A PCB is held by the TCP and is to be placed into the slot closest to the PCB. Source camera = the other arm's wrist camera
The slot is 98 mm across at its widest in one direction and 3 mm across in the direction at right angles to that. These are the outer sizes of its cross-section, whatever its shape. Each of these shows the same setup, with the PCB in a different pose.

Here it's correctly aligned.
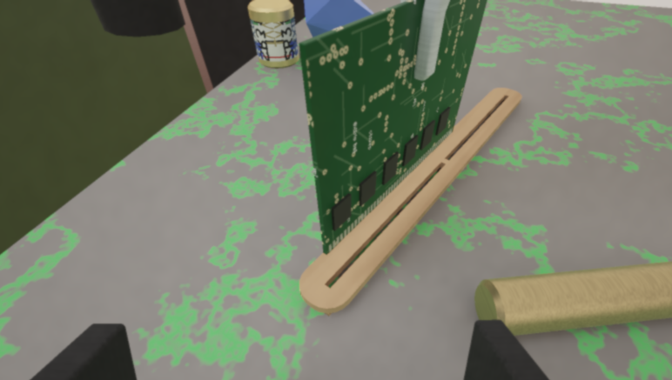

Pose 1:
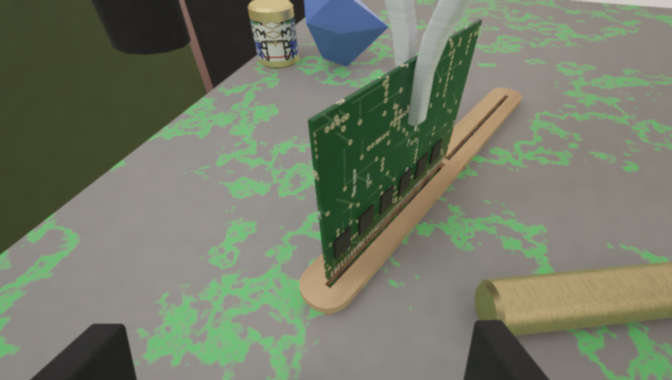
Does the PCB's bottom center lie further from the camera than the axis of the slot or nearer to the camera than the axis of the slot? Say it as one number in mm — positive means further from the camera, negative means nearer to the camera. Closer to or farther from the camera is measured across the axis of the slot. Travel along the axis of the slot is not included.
-0.2
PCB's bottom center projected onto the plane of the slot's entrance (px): (395, 213)
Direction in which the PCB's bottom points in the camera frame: [-0.02, 0.68, 0.73]

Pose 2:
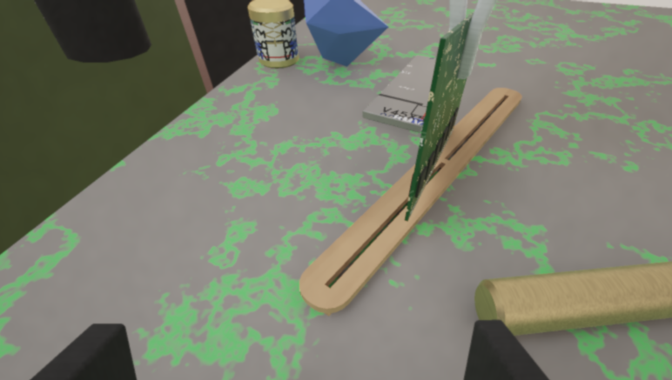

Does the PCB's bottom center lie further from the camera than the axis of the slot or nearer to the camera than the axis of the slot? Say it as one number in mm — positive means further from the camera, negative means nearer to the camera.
+32.1
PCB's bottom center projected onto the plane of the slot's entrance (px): (431, 175)
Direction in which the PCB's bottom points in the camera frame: [-0.06, 0.76, 0.64]

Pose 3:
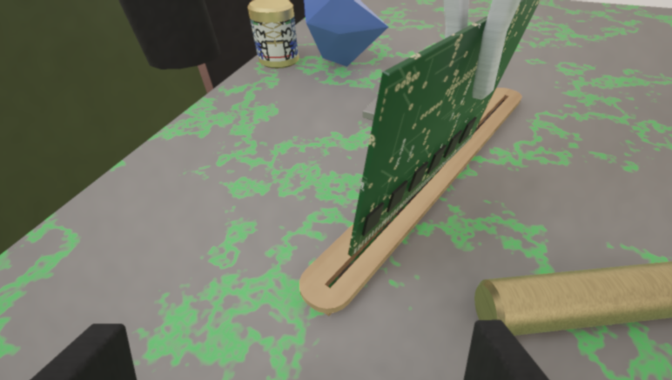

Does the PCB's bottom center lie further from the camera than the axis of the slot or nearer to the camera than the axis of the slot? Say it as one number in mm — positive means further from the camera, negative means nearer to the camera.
+2.7
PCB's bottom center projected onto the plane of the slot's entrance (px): (415, 212)
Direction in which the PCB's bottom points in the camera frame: [-0.12, 0.62, 0.78]

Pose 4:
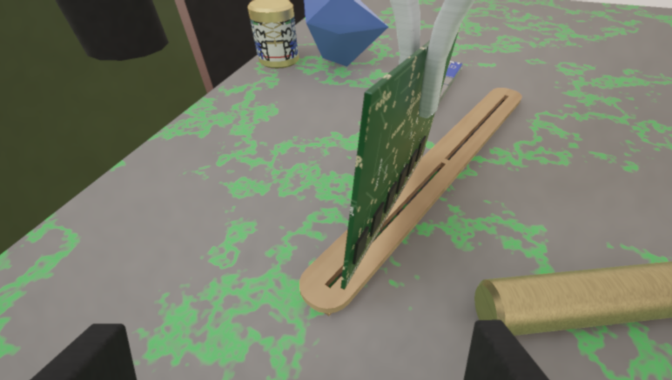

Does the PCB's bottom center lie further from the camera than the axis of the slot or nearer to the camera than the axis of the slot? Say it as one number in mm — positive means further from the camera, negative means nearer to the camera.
-4.8
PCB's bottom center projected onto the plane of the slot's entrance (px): (389, 220)
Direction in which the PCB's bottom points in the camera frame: [-0.11, 0.73, 0.68]

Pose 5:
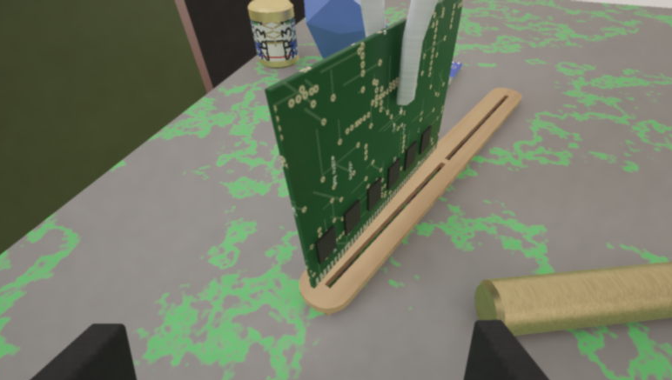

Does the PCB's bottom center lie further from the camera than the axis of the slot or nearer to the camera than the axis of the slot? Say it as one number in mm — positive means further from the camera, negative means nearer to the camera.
-9.2
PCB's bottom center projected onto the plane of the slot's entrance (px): (384, 226)
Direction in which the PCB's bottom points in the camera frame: [0.02, 0.70, 0.71]

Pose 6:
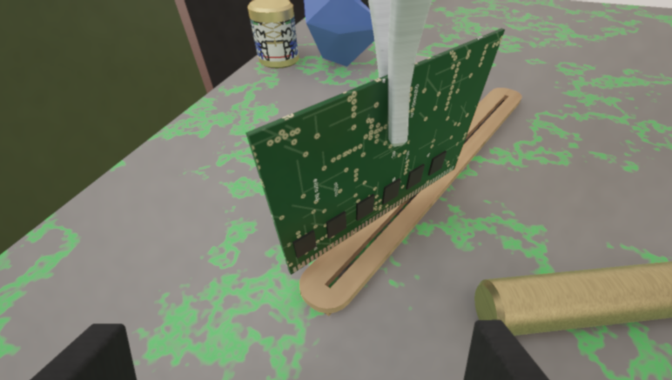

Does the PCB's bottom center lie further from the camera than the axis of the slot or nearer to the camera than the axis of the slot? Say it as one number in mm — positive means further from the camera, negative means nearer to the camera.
-5.4
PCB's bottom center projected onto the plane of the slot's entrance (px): (382, 220)
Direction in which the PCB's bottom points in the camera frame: [-0.03, 0.62, 0.79]

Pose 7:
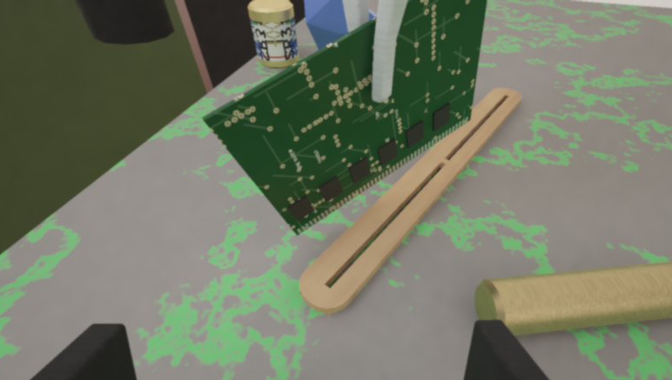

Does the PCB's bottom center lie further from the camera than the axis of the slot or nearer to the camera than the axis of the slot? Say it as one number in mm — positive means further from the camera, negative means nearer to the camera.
+8.3
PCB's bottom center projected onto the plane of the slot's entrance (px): (384, 199)
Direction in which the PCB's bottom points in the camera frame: [0.19, 0.50, 0.85]
